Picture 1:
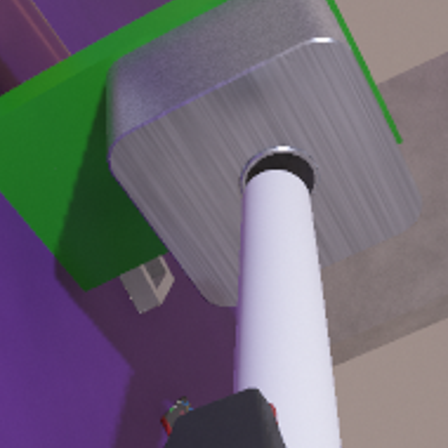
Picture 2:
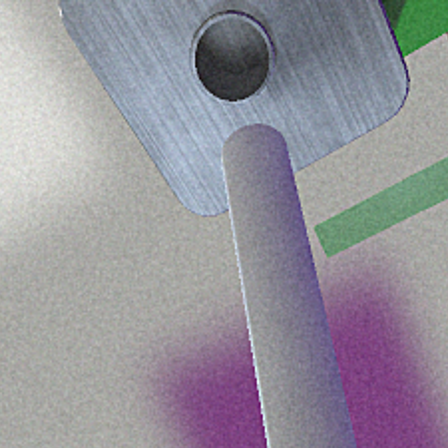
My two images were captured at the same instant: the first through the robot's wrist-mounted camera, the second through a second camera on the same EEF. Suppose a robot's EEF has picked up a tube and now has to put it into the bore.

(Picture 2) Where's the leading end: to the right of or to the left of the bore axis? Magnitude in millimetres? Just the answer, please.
6.9 mm right

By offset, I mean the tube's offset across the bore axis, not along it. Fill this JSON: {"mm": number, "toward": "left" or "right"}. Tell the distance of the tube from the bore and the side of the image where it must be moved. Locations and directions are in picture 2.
{"mm": 6.9, "toward": "left"}

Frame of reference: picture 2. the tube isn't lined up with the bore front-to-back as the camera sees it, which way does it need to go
forward, toward the camera

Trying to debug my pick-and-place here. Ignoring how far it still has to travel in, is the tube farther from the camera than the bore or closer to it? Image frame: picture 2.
Farther

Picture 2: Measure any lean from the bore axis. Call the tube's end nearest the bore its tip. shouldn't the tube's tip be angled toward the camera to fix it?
no

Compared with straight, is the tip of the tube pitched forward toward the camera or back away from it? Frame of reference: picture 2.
The tip is pitched forward toward the camera.

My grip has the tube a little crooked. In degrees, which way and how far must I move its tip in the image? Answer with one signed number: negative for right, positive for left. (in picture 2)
-10°

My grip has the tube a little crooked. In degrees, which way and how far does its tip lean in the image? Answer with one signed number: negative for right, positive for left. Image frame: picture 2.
10°
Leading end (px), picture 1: (276, 201)
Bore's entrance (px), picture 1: (280, 182)
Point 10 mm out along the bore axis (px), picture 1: (286, 205)
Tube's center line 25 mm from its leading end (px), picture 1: (278, 246)
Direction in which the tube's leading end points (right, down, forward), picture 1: [0.12, -0.50, 0.86]
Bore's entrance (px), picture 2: (232, 61)
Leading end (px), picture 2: (254, 154)
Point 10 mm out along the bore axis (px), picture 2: (230, 75)
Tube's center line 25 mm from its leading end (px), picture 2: (269, 233)
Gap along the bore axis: 24.6 mm
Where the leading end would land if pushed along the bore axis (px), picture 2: (256, 113)
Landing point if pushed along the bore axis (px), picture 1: (260, 143)

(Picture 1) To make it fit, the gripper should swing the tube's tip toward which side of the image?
Left

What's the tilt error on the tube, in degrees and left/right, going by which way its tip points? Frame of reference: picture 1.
4° right
